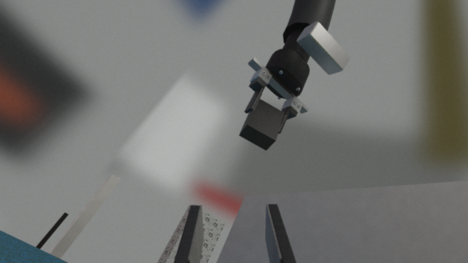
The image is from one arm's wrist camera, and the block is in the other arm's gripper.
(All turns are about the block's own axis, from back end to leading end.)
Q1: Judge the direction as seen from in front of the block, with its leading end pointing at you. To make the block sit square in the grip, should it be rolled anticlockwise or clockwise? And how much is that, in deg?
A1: clockwise, 16 degrees
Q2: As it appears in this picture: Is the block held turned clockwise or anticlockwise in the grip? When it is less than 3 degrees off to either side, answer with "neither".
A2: anticlockwise
